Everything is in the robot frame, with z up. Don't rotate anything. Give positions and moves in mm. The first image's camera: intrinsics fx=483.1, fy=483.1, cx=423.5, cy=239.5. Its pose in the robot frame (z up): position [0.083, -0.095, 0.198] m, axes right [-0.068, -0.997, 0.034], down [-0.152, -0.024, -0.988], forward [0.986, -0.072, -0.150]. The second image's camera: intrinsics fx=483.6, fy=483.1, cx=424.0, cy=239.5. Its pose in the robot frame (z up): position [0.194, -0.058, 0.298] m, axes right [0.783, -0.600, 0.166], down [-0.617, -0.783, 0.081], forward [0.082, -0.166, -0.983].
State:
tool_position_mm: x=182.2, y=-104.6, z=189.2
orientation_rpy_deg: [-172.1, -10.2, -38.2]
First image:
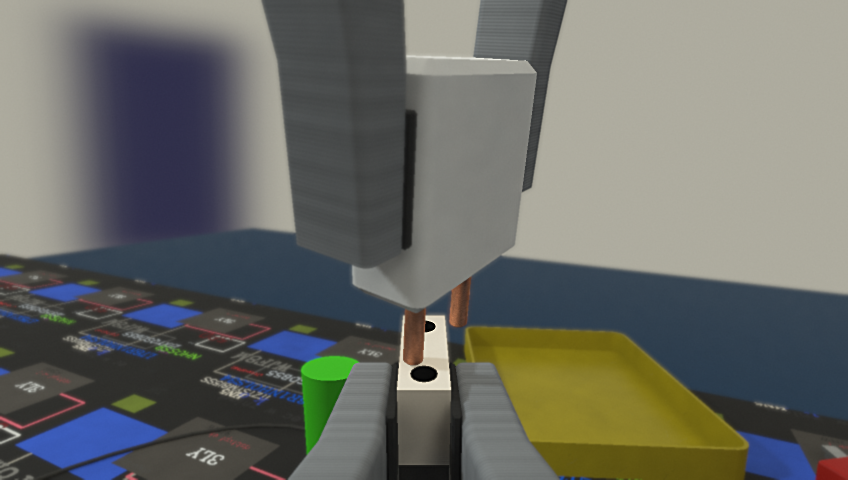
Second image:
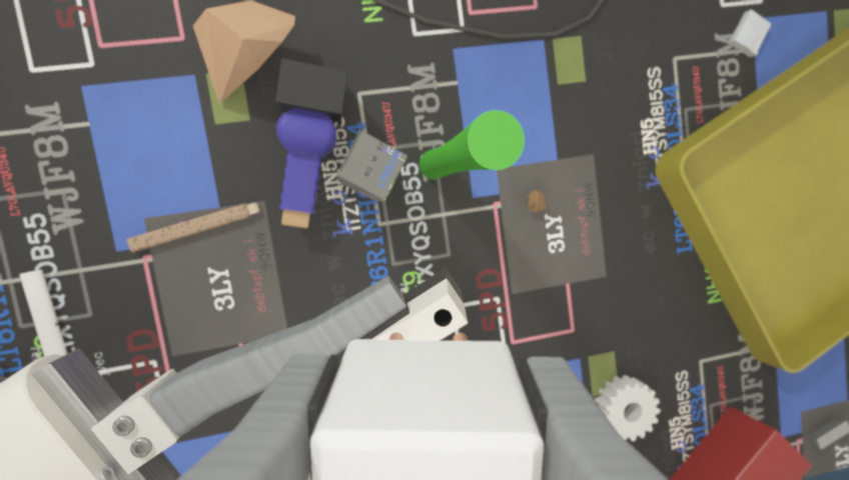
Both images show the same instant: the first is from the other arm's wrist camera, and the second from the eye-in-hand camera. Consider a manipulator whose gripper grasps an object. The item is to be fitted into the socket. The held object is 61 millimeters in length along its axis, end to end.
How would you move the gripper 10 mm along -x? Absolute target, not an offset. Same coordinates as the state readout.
x=172.2, y=-104.6, z=189.2
